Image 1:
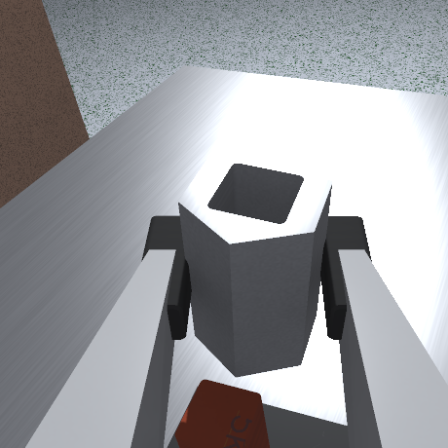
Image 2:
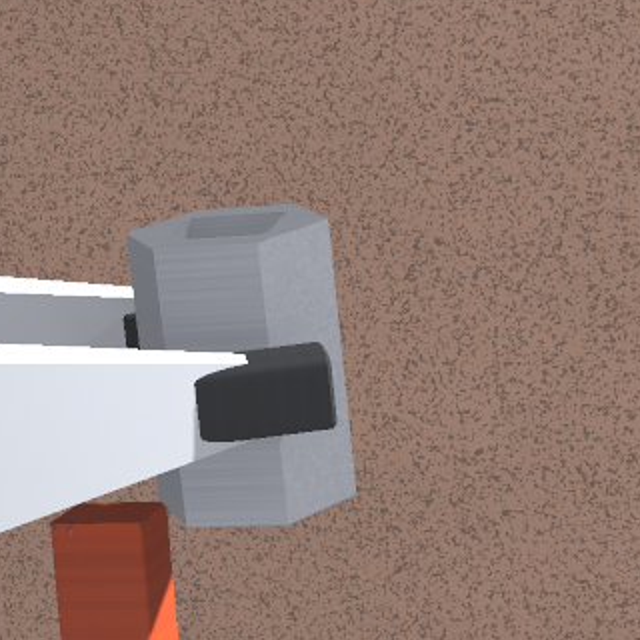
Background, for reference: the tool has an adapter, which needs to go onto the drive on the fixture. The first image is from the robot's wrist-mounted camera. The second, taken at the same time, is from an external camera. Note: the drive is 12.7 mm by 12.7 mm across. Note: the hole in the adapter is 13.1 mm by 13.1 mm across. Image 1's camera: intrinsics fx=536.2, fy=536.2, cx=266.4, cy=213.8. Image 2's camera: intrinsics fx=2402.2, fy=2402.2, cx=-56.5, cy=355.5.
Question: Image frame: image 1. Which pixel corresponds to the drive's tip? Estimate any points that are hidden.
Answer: (218, 415)
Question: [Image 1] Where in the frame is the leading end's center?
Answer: (256, 325)
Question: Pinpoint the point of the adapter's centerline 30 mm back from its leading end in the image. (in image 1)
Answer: (257, 219)
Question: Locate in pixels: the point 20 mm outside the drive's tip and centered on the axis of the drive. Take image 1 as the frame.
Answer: (200, 348)
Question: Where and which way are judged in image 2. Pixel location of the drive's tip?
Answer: (108, 512)
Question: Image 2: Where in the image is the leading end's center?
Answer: (256, 498)
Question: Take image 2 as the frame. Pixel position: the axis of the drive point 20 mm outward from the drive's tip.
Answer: (95, 364)
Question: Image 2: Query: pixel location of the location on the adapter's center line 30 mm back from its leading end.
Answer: (230, 273)
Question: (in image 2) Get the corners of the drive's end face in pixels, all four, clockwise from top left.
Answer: (48, 524), (78, 503), (168, 501), (140, 522)
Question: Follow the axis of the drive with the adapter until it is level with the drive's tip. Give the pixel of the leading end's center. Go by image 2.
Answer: (257, 511)
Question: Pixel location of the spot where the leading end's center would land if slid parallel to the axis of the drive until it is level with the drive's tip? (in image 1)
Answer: (257, 330)
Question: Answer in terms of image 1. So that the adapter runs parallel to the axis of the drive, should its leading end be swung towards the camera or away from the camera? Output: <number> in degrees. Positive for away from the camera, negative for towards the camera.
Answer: -4
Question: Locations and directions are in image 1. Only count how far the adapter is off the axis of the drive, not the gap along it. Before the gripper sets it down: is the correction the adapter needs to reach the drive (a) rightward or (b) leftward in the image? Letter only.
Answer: b
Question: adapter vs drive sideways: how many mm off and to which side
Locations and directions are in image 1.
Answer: 11 mm, right
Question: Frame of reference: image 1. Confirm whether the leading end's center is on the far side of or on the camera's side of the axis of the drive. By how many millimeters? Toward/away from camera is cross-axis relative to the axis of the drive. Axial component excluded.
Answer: far side, 17 mm
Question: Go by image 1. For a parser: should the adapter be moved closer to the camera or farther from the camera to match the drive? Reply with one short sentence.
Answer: It should be moved closer to the camera.
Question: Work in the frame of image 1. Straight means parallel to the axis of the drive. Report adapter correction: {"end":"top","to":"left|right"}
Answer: {"end":"top","to":"left"}
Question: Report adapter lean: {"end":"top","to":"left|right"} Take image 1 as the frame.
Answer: {"end":"top","to":"right"}
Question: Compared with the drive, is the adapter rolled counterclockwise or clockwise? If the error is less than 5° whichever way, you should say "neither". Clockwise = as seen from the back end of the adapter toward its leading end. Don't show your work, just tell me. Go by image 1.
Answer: neither
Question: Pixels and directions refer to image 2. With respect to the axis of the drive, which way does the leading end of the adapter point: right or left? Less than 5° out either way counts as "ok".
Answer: ok
